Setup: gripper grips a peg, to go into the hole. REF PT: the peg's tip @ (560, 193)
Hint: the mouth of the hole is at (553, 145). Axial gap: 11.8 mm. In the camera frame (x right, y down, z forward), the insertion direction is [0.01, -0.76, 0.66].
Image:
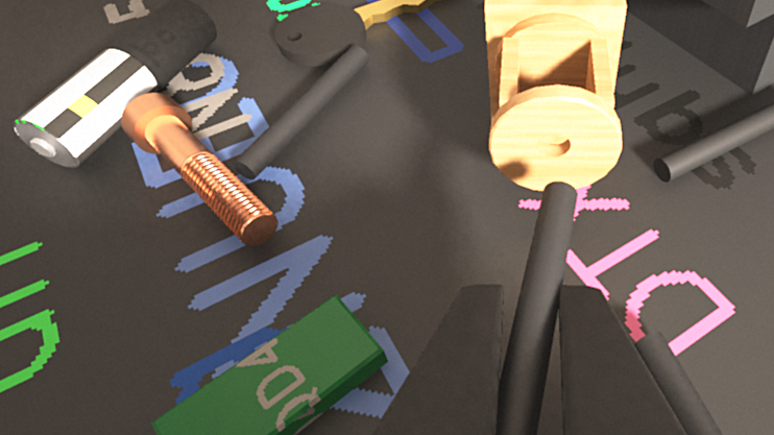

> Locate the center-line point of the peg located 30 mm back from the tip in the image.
(527, 358)
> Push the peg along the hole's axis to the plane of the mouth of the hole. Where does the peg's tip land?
(558, 142)
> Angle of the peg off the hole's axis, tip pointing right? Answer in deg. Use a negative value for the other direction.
9.6
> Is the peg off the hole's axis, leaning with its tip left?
no
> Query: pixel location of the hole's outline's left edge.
(536, 145)
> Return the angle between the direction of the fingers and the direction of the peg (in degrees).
14.2 degrees
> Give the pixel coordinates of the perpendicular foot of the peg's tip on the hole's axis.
(555, 196)
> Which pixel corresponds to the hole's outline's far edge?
(554, 157)
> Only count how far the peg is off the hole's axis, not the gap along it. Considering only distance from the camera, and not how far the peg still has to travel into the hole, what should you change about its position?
Move it farther from the camera
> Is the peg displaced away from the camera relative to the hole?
No
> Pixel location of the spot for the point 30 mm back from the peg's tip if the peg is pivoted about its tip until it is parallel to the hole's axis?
(566, 369)
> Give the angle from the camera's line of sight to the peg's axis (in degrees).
46.6 degrees
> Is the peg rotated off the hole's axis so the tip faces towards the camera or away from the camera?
away
